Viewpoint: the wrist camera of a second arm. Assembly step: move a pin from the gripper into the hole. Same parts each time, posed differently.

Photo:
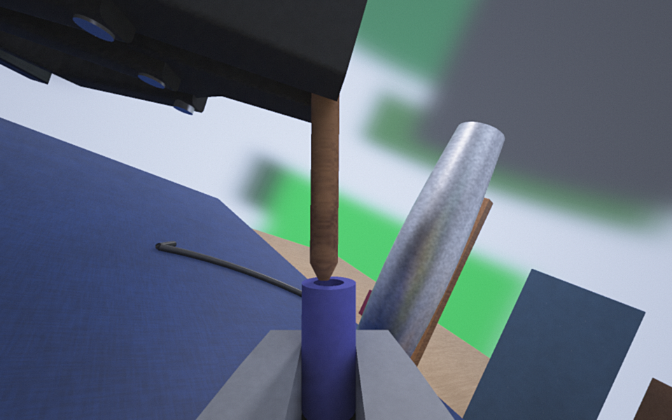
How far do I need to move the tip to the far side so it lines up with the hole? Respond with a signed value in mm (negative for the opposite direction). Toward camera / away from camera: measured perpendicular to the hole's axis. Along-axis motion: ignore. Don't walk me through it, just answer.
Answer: -2
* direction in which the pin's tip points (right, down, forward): [-0.01, 1.00, 0.00]

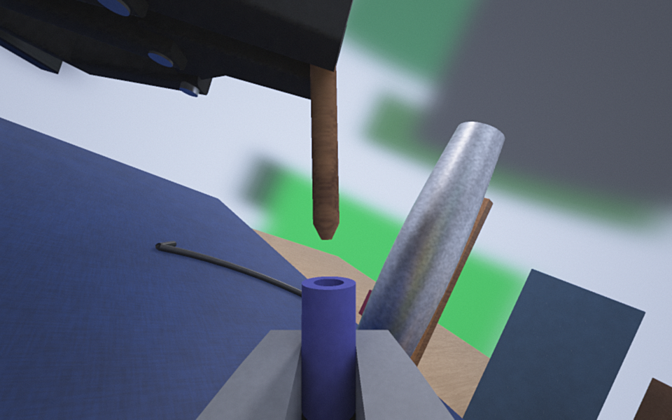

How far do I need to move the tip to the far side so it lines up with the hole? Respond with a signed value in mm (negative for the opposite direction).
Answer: -4
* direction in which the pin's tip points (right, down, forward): [0.02, 1.00, -0.03]

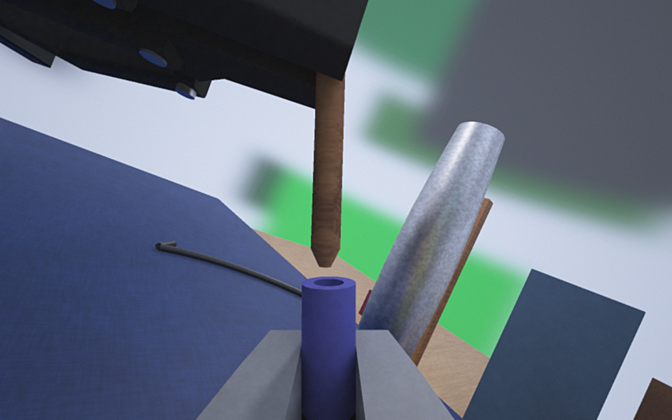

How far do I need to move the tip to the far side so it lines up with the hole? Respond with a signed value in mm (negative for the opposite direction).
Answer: 1
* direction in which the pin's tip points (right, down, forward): [-0.03, 1.00, -0.04]

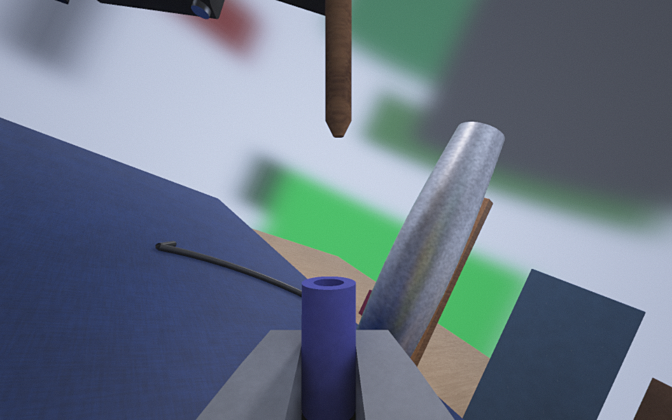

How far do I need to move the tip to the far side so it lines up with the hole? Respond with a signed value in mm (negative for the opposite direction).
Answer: -4
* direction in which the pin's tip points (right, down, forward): [0.00, 1.00, -0.02]

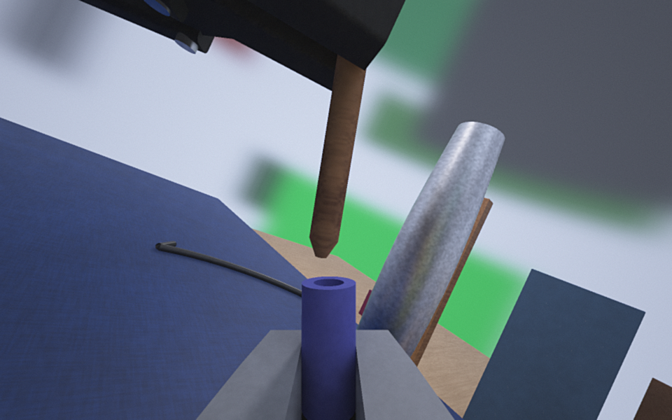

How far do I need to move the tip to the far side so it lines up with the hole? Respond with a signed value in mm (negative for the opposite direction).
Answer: 0
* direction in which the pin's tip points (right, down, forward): [-0.16, 0.98, 0.08]

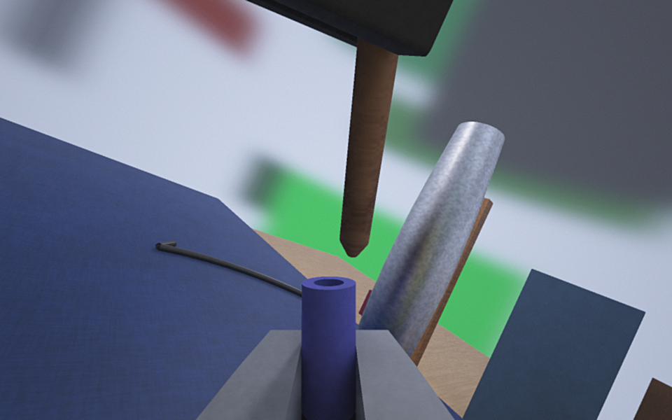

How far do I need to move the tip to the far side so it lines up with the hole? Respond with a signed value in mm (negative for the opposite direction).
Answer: -1
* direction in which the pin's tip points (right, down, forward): [-0.07, 0.86, 0.50]

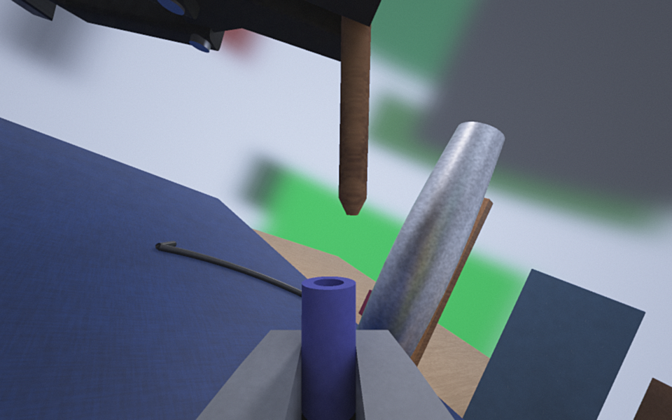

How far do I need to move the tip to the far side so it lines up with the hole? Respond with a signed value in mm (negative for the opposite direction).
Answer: -2
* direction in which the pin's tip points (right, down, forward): [-0.02, 1.00, 0.08]

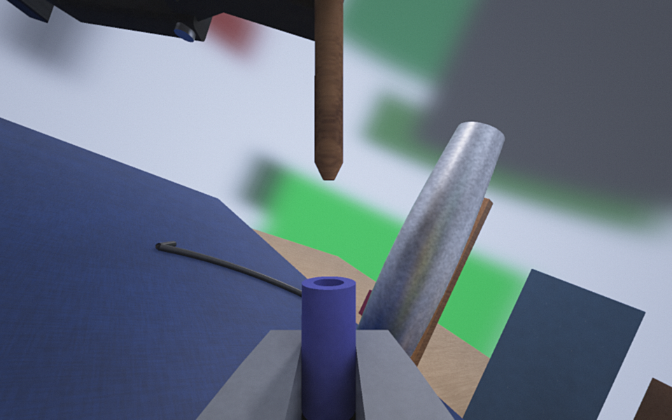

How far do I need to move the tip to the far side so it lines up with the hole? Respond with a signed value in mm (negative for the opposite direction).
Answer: 0
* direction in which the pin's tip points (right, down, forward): [0.00, 1.00, -0.02]
